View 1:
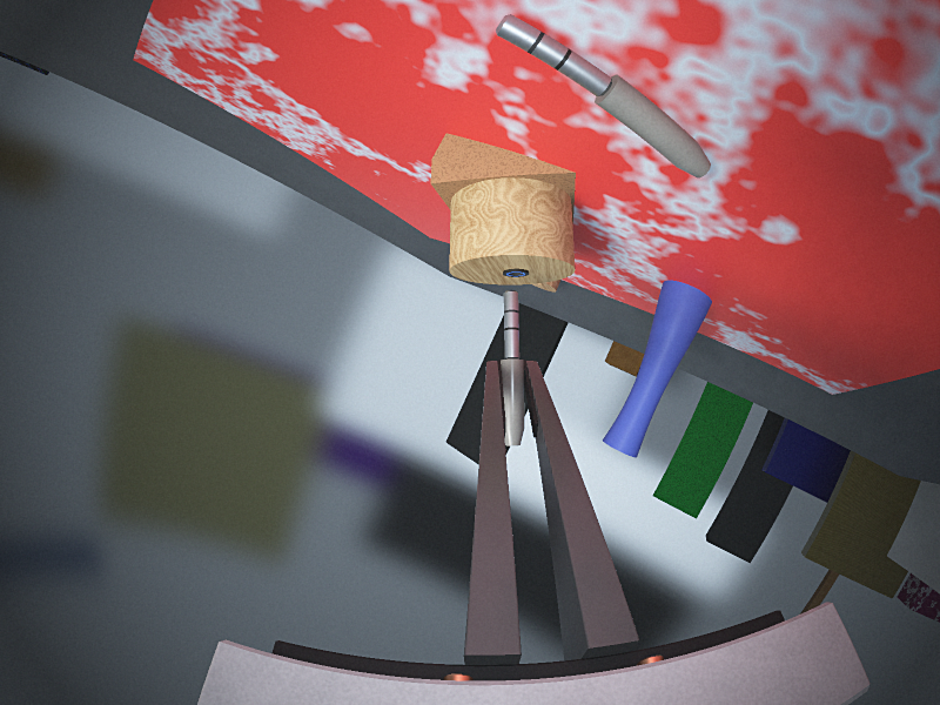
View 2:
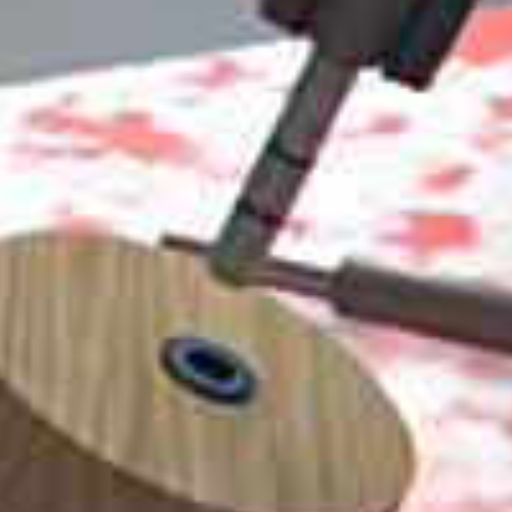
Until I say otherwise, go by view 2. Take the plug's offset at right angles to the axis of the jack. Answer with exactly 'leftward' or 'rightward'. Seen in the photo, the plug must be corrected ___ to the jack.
rightward
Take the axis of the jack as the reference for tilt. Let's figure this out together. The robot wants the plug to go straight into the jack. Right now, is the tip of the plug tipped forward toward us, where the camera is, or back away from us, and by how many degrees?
Forward toward us, 6 degrees.
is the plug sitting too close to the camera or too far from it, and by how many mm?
too far from the camera, 3.7 mm
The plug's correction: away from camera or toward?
Toward the camera.
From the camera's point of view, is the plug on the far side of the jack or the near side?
The far side
